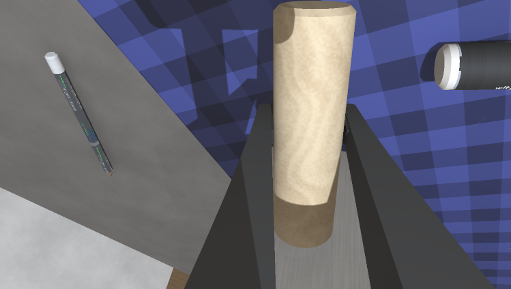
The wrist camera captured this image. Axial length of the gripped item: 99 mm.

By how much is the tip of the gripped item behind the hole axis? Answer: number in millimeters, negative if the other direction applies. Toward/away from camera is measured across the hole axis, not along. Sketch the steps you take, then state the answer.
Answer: Tip at (302, 228), hole at (298, 228)
Gap along the axis ≈ 19.8 mm
Pushed straight in, it lands at (303, 245)
Its miss has a component of 17.9 px toward the viewer
Scale that way ≈ 1.85 px/mm
Offset = 17.9 / 1.85 = 9.7 mm
Answer: -9.7
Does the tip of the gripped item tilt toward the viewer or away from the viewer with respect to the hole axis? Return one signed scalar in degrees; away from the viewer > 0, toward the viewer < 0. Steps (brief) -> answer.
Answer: Tip at (302, 228)
50 mm back along its center line: (307, 133)
If it were straight, that would be at (298, 164)
The difference has a component of 34.5 px away from the viewer
At about 2.06 px/mm, that's 34.5 / 2.06 = 16.7 mm
Its tail end leans asin(16.7 / 50) = 20° that way, so its tip points toward the viewer
Answer: -20
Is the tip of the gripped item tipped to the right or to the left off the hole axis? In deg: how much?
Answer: 6° left
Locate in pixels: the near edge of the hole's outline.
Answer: (300, 257)
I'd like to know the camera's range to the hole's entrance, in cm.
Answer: 18.2 cm
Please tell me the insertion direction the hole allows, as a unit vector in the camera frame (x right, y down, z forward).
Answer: [0.12, 0.69, 0.72]
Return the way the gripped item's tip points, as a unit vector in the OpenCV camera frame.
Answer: [0.01, 0.89, 0.45]
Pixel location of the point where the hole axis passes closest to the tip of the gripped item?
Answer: (296, 209)
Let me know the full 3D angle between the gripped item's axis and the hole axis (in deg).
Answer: 20
